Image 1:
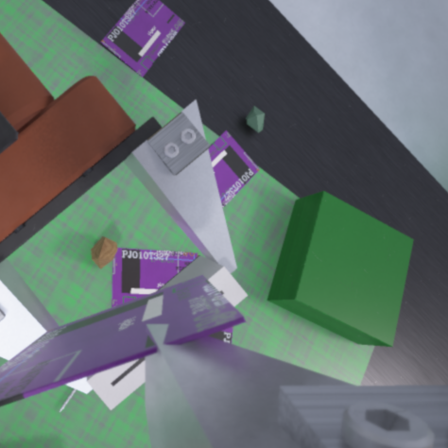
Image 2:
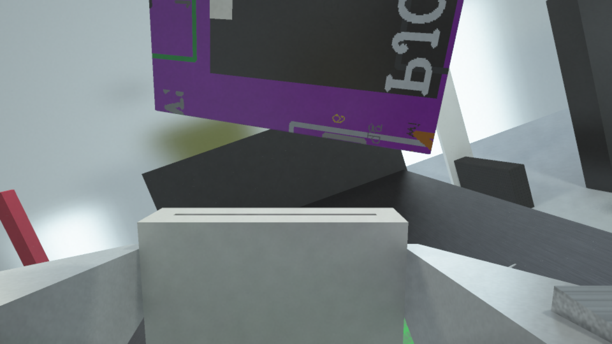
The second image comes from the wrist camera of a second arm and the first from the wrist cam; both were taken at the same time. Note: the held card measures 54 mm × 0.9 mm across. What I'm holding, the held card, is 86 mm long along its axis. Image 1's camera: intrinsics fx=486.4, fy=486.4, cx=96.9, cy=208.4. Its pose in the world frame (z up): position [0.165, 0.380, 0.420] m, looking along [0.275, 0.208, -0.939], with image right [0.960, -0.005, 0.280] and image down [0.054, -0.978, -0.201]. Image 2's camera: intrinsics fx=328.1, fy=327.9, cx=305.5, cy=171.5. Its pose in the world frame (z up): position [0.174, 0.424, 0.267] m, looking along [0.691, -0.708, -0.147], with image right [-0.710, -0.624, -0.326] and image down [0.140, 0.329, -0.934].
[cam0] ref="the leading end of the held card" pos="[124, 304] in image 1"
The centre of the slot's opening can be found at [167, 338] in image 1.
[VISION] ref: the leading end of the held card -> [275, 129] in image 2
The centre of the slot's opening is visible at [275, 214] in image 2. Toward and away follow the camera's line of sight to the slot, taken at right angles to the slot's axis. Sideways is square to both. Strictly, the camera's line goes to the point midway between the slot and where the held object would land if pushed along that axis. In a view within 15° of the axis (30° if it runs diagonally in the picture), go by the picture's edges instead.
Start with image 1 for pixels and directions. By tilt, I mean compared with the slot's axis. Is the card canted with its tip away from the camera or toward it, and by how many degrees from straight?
Tip away from the camera, 9°
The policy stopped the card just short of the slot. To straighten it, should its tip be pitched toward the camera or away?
Its tip should be pitched toward the camera.
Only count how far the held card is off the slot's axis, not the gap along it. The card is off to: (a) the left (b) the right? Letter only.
a
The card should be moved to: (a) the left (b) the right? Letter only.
b
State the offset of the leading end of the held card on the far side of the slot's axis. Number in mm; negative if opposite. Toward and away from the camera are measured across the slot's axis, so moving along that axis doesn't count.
-25
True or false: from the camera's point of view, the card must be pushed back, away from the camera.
True
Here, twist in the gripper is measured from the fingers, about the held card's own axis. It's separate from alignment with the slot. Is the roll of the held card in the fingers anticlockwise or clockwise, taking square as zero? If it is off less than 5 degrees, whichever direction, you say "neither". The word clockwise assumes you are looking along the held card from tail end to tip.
anticlockwise
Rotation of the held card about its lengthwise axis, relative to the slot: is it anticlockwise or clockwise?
clockwise
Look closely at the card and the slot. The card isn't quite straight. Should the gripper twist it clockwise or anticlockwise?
anticlockwise
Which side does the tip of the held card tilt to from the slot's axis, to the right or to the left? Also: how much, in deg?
right, 7 degrees
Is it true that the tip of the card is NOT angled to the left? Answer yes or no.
yes
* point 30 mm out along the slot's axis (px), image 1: [185, 365]
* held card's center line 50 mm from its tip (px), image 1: [105, 333]
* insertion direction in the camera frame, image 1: [-0.04, -0.02, 1.00]
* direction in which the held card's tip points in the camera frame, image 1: [0.14, 0.06, 0.99]
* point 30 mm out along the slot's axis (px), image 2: [273, 101]
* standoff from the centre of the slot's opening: 23 mm
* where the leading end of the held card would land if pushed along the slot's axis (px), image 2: [277, 250]
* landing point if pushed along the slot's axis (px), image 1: [118, 290]
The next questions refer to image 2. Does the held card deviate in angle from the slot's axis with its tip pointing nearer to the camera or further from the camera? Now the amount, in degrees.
further, 11 degrees
